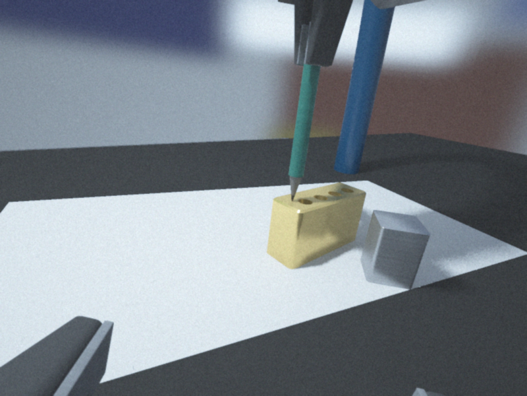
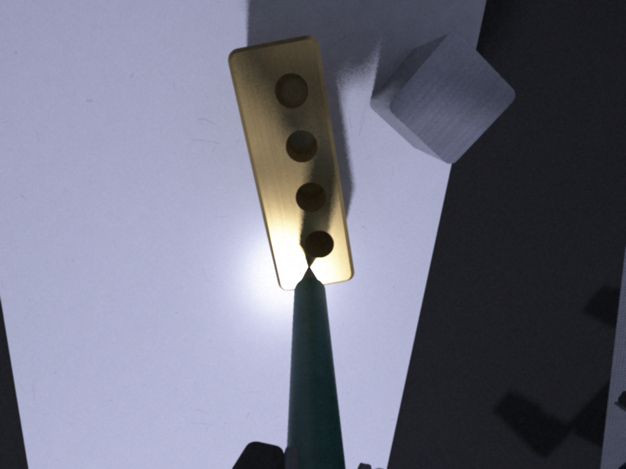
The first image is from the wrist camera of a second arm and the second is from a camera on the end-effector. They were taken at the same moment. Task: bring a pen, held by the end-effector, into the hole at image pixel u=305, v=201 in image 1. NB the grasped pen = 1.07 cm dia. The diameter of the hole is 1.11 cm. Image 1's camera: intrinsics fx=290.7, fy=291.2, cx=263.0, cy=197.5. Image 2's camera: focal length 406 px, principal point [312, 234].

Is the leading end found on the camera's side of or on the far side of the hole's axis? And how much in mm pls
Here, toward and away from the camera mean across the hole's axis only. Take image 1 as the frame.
camera's side, 3.2 mm

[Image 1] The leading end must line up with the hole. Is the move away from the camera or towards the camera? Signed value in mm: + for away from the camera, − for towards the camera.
3.2
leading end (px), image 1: [292, 201]
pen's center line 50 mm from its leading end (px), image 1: [302, 133]
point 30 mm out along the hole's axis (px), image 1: [311, 162]
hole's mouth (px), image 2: [319, 244]
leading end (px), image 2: [309, 267]
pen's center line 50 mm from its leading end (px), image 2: [311, 342]
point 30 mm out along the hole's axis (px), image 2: [323, 278]
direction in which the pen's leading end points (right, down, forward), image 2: [-0.02, -0.33, 0.95]
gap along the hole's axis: 0.2 mm
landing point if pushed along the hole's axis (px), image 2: [309, 267]
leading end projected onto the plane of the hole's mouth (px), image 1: [292, 201]
